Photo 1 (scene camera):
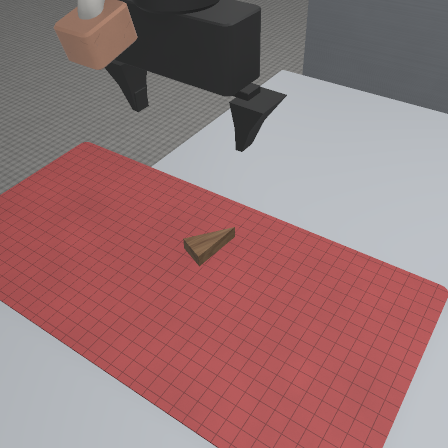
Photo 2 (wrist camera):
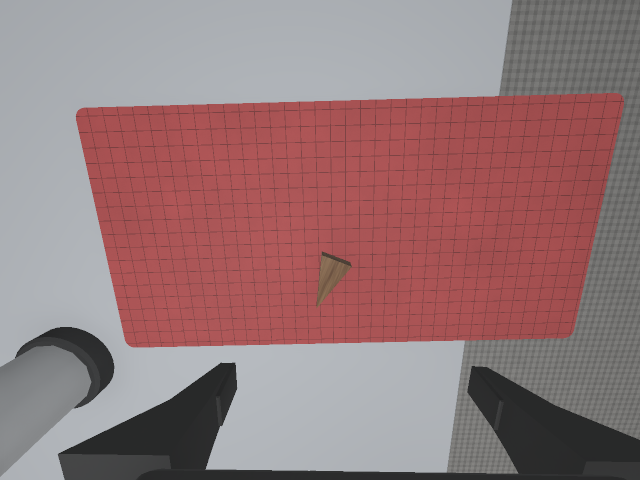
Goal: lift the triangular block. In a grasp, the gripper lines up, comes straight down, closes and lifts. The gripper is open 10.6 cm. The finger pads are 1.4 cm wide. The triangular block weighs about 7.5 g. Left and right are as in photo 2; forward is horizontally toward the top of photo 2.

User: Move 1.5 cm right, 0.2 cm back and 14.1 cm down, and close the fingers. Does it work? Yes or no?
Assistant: Yes

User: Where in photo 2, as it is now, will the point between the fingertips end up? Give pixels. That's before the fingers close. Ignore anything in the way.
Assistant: (350, 273)

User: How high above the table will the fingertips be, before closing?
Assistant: 0.8 cm

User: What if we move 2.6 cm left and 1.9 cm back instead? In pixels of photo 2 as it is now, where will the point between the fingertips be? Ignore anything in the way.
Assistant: (297, 410)

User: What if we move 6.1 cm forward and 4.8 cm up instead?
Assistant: (389, 304)

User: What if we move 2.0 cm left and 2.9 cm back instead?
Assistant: (309, 428)
